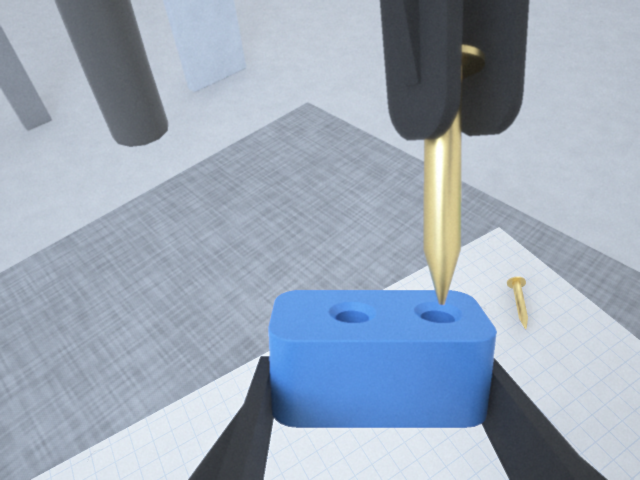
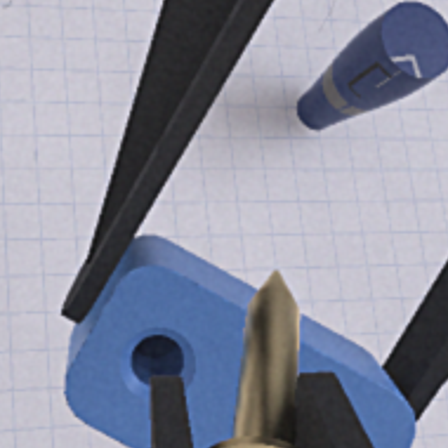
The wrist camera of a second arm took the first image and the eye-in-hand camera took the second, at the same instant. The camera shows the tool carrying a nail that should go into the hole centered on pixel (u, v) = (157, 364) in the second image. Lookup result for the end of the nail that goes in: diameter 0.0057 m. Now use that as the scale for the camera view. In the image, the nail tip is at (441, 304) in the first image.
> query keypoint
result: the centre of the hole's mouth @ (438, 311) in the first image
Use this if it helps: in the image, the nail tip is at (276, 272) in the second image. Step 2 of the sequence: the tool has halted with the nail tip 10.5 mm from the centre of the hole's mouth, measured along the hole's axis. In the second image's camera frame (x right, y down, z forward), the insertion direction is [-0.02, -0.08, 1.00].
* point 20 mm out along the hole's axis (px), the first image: (445, 214)

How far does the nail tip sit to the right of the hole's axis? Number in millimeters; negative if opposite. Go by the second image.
16.6

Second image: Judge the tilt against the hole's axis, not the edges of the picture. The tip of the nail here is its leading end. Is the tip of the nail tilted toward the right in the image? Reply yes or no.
yes

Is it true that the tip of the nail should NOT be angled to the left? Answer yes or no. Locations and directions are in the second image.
no
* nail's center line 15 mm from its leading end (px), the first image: (442, 207)

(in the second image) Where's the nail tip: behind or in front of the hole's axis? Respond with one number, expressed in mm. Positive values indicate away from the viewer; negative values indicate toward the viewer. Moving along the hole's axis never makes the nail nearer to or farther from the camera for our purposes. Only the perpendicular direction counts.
-9.4

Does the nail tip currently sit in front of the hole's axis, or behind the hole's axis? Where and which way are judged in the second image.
in front
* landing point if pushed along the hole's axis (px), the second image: (263, 252)
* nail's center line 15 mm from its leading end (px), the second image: (270, 348)
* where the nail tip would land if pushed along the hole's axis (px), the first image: (436, 364)
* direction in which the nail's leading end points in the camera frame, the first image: [-0.01, 1.00, -0.03]

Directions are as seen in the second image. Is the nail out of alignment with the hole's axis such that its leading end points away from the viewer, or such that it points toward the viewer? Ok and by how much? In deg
13.0° toward

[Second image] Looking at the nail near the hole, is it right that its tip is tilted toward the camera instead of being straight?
Yes

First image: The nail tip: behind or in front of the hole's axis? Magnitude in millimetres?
19.1 mm in front

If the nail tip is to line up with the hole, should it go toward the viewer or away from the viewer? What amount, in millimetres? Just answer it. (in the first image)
19.1 mm away
